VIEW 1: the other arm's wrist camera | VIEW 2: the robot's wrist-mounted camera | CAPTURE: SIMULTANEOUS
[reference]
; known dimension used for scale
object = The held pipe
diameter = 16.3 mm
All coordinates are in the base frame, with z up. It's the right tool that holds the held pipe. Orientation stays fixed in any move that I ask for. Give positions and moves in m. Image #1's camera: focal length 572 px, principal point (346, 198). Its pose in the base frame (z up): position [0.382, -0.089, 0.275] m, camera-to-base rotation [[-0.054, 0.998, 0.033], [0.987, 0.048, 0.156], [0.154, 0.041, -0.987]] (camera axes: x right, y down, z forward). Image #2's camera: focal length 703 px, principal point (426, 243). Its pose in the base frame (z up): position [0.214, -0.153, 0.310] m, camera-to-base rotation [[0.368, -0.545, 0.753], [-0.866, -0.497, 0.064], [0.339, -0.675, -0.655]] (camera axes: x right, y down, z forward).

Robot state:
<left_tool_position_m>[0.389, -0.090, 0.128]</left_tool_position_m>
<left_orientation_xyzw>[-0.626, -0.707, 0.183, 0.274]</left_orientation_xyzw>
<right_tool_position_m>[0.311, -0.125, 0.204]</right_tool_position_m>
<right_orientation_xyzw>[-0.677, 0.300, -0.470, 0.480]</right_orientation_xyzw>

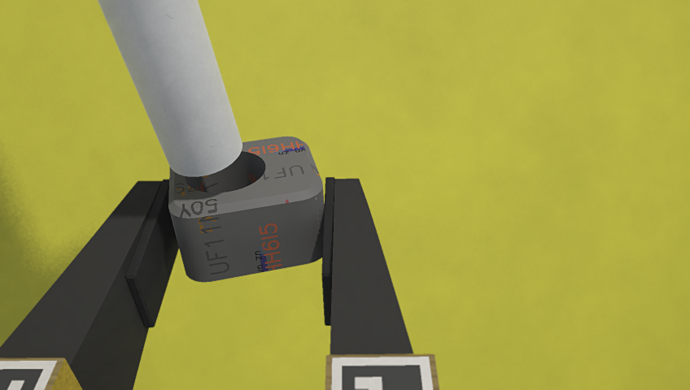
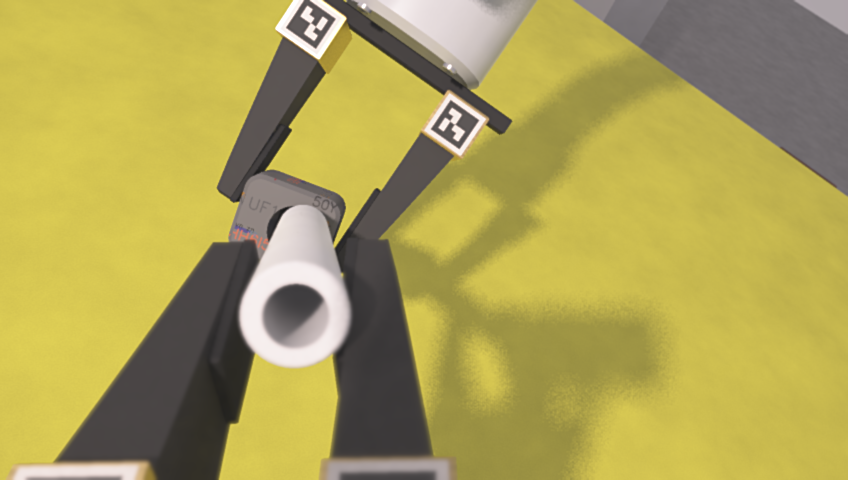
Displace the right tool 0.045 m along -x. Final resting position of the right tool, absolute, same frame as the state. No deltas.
[0.266, -0.125, 0.204]
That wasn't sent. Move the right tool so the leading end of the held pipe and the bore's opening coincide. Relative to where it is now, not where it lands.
[0.004, 0.004, -0.008]
